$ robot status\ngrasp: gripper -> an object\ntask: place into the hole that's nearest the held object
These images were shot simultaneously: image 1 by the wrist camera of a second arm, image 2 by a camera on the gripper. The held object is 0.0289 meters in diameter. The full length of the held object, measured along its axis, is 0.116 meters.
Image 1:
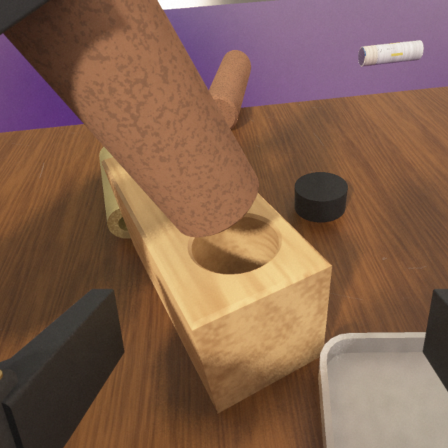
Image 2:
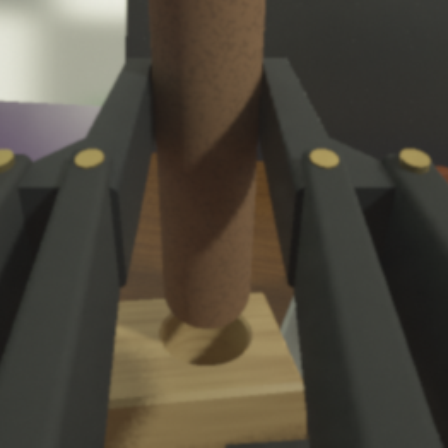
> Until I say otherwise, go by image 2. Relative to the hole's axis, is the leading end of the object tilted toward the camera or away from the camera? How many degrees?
Away, 22°

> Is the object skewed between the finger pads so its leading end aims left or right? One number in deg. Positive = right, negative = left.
0

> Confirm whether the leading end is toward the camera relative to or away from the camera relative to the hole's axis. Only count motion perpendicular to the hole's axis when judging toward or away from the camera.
Toward

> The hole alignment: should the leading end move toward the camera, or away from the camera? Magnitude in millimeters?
Away, 3 mm

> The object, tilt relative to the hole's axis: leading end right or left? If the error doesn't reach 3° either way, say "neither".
neither
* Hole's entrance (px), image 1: (234, 240)
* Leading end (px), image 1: (218, 204)
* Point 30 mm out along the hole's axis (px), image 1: (223, 160)
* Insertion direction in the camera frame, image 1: [0.04, 0.71, 0.71]
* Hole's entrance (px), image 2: (205, 331)
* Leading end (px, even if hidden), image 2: (206, 290)
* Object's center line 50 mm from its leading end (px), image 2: (206, 169)
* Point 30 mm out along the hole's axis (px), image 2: (207, 244)
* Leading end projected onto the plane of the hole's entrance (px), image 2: (206, 338)
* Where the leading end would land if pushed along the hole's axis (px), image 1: (225, 243)
